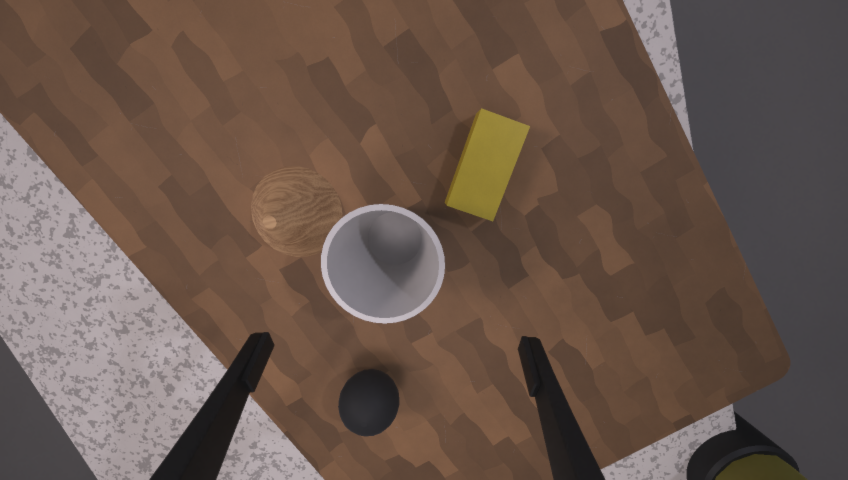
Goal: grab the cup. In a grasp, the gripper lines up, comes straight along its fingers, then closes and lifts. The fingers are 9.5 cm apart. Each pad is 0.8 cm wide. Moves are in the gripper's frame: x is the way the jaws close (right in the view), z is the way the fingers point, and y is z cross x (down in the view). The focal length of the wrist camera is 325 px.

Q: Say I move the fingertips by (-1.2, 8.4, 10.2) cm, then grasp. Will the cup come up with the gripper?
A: No.

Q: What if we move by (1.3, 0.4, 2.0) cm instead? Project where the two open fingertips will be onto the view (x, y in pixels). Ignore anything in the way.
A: (321, 306) and (536, 309)

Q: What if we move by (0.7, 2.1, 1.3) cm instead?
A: (310, 342) and (520, 346)

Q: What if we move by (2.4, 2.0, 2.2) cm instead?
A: (350, 325) and (550, 328)

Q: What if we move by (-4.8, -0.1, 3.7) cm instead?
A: (199, 268) and (401, 272)

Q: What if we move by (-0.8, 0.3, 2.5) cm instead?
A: (277, 295) and (487, 298)

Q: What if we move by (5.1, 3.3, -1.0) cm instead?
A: (406, 406) and (630, 410)

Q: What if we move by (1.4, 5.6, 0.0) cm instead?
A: (332, 408) and (526, 412)

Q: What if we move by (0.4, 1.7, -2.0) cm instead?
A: (276, 411) and (534, 415)
